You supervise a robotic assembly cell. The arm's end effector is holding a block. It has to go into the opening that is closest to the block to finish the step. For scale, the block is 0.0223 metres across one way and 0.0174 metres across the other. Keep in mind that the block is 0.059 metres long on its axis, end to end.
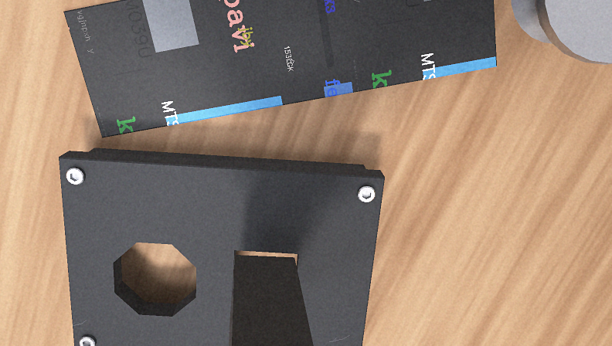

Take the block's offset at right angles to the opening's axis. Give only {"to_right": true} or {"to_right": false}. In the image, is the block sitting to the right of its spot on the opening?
{"to_right": false}
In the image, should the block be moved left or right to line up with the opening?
Right
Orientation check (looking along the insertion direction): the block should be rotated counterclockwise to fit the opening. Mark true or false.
True
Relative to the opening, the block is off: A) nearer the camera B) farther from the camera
A
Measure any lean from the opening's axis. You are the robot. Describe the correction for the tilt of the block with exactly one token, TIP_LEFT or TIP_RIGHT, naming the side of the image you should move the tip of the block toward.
TIP_RIGHT
